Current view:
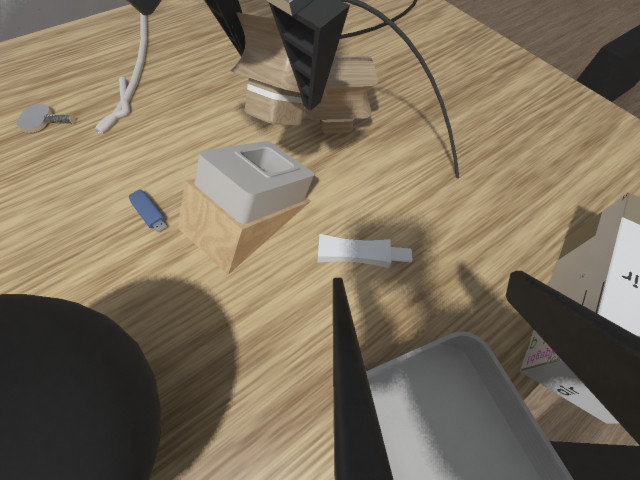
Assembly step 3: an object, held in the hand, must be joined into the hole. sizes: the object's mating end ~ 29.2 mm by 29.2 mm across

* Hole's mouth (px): [268, 159]
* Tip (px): [272, 119]
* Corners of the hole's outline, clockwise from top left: [239, 151], [267, 146], [295, 166], [268, 173]
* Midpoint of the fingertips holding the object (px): [279, 80]
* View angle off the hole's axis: 64°
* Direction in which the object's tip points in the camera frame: [-0.23, 0.87, 0.45]
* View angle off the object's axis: 81°
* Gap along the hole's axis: 32 mm
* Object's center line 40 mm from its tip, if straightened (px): [290, 55]
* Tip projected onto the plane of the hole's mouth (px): [261, 160]

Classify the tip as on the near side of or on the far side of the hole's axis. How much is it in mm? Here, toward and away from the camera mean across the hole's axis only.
Near side, 6 mm

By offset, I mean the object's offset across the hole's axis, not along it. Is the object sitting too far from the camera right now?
No

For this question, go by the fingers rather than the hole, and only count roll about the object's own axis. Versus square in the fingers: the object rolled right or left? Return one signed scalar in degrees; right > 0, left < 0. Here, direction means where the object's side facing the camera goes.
0

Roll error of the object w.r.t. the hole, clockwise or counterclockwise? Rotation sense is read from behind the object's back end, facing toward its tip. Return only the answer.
Clockwise

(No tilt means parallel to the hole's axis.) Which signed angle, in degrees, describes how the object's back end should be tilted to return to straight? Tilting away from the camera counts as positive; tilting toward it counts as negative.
-11°

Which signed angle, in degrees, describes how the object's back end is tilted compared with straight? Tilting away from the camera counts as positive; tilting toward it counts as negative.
+11°

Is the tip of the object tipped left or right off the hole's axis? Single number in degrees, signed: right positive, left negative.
+7

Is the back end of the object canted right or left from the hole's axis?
Left
